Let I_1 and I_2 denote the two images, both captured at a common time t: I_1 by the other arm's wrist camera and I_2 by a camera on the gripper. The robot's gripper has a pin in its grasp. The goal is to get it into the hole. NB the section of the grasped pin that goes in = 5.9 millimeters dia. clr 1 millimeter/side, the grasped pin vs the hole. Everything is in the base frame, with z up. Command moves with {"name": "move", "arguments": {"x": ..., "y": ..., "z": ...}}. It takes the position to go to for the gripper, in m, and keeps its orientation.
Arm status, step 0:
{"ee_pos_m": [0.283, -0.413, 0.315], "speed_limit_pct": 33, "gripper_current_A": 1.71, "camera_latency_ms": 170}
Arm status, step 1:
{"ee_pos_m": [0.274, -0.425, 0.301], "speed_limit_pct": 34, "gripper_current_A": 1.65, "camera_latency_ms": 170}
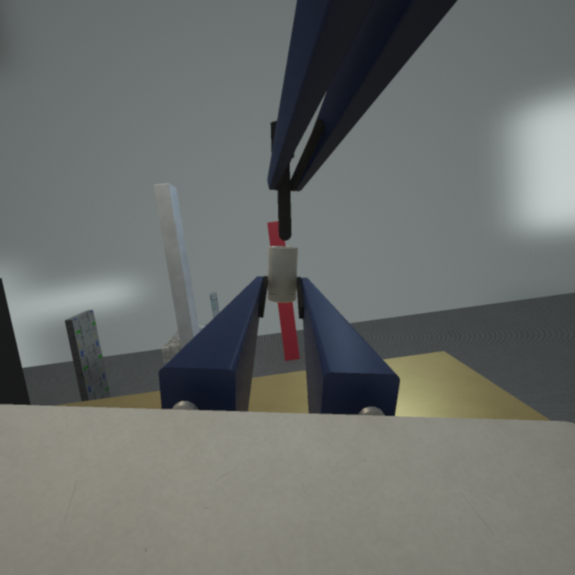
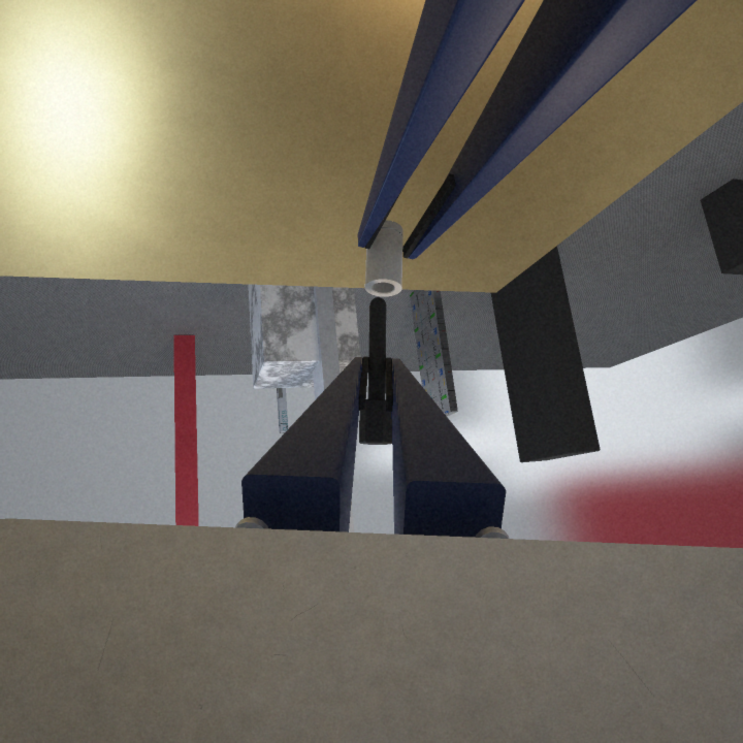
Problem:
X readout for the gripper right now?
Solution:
0.274
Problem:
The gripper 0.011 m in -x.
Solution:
{"name": "move", "arguments": {"x": 0.263, "y": -0.425, "z": 0.301}}
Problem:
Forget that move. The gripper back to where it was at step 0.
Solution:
{"name": "move", "arguments": {"x": 0.283, "y": -0.413, "z": 0.315}}
